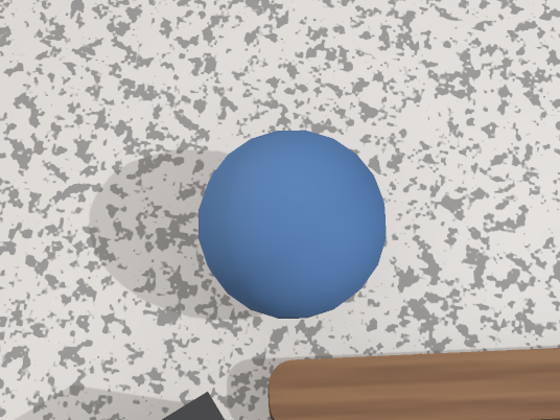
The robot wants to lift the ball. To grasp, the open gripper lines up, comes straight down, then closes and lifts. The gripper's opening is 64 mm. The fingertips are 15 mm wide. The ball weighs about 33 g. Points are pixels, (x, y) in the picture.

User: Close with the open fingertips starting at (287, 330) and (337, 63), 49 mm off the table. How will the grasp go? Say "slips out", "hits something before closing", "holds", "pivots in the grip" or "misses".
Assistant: misses
